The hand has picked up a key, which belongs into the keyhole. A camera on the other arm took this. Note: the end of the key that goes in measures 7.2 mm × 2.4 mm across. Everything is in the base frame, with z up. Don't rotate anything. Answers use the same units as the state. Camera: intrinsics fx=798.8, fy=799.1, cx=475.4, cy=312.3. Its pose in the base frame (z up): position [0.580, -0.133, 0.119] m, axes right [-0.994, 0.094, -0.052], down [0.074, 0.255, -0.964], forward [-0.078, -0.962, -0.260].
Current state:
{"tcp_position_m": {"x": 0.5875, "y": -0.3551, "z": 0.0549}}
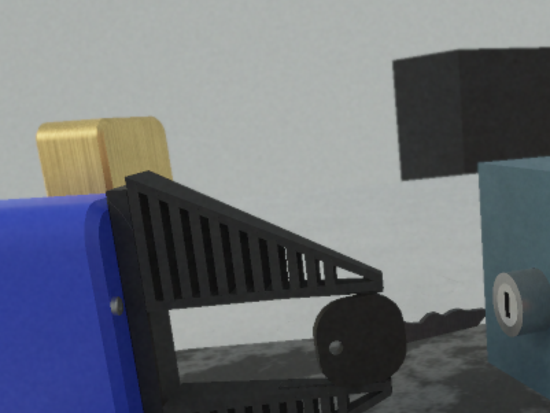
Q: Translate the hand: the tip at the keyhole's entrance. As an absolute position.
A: {"x": 0.5800, "y": -0.3567, "z": 0.0561}
